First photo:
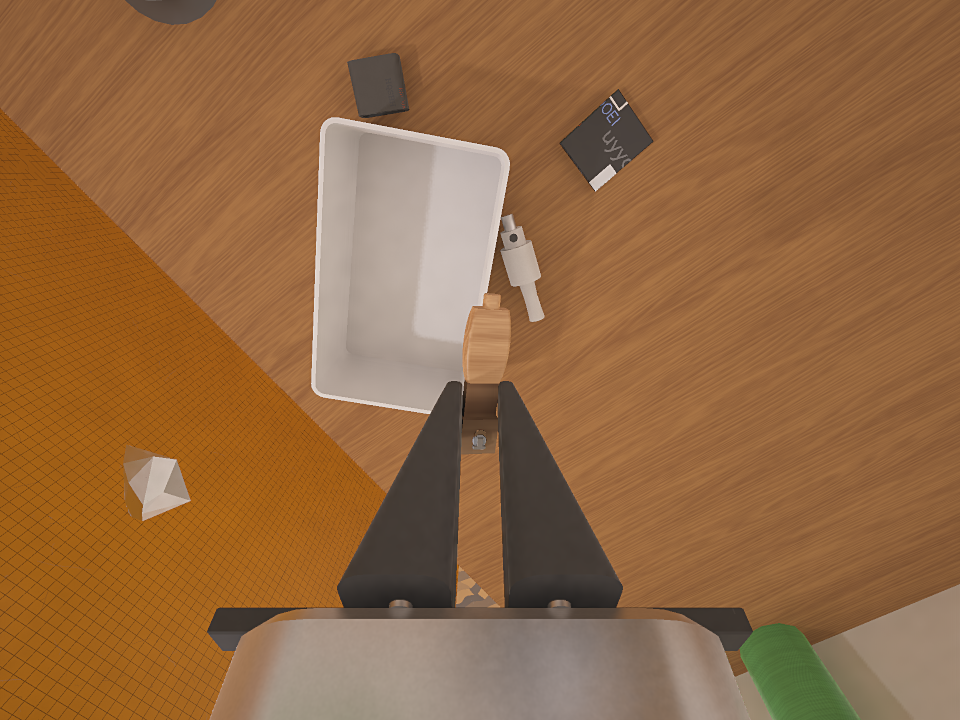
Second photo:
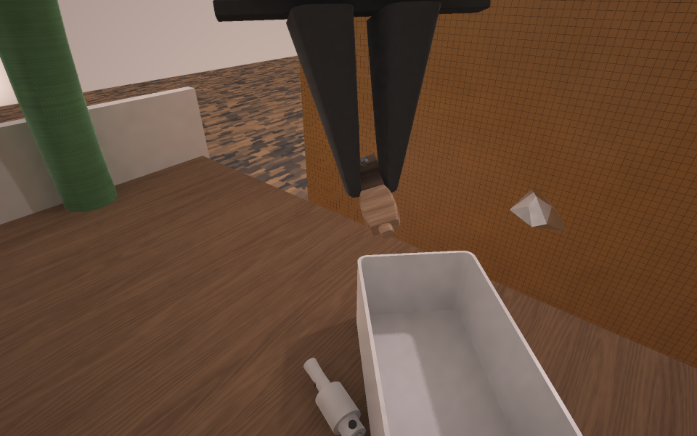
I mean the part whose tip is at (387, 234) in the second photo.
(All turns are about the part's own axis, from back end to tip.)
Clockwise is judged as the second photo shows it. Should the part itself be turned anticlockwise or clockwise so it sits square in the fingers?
clockwise

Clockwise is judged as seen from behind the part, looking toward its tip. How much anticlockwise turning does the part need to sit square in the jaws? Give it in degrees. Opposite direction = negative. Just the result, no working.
16
